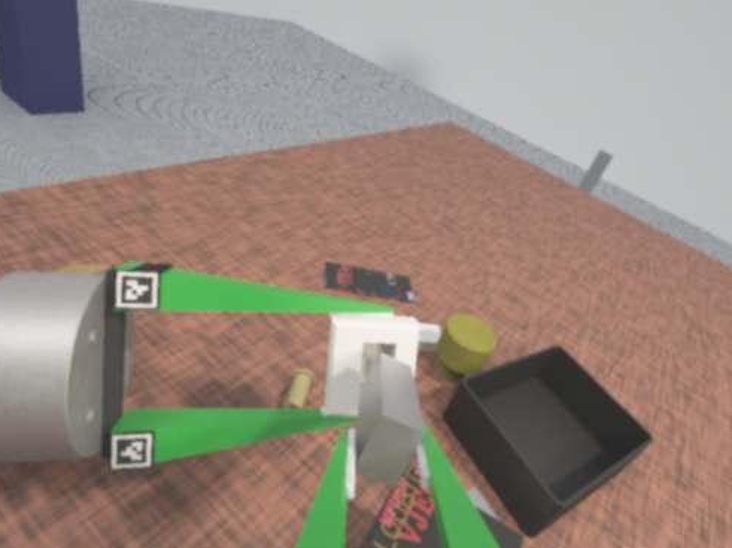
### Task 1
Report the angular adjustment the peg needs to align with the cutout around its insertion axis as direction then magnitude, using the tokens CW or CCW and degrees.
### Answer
CCW 22
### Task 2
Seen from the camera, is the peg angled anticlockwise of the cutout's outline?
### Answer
No
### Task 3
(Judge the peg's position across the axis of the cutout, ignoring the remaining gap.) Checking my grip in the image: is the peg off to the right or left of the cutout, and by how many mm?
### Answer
Right, 1.5 mm
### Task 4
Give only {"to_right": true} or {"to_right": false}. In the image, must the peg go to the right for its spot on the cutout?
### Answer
{"to_right": false}
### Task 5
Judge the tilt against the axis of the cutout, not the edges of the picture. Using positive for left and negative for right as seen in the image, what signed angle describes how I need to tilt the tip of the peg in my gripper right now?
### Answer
6°
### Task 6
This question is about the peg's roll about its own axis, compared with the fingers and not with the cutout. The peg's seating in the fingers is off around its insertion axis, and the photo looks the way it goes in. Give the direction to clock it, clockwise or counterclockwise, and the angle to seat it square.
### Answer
counterclockwise, 31°
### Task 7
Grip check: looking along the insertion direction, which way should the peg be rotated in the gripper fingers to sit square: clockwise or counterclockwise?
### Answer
Counterclockwise
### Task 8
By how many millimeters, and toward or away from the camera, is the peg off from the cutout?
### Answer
3.3 mm away from the camera.
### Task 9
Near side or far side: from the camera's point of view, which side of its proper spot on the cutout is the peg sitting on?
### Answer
Far side
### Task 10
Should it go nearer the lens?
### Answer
Yes
